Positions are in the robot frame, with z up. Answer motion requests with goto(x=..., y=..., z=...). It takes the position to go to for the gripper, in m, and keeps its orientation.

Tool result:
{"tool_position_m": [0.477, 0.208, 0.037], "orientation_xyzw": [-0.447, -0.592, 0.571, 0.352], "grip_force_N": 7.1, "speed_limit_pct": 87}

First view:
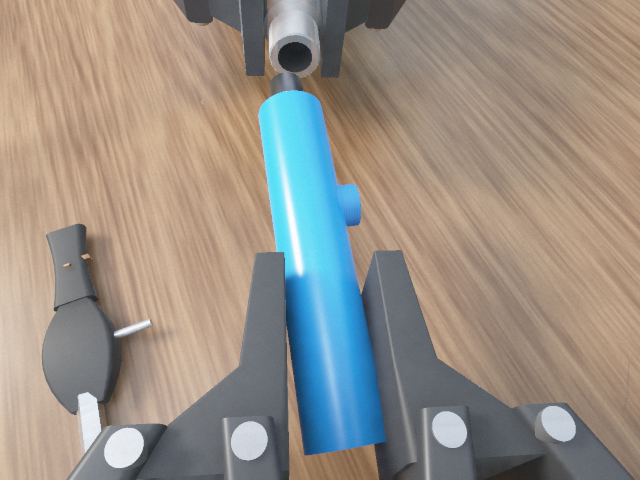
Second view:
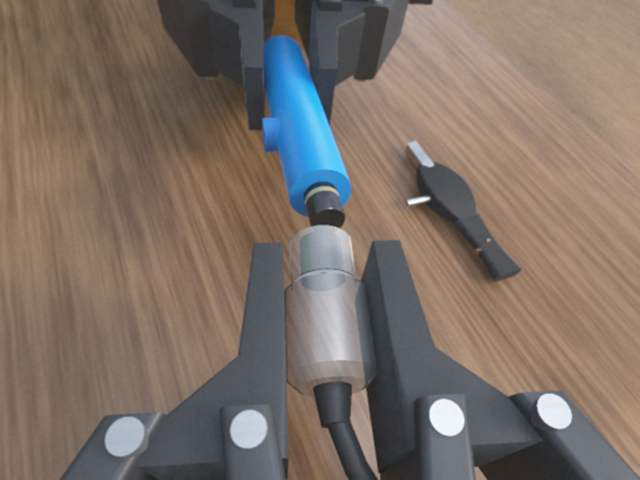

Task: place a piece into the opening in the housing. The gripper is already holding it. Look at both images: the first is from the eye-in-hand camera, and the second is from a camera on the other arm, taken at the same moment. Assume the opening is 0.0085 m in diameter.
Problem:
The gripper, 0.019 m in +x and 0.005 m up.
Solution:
goto(x=0.496, y=0.208, z=0.042)

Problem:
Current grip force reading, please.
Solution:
7.1 N
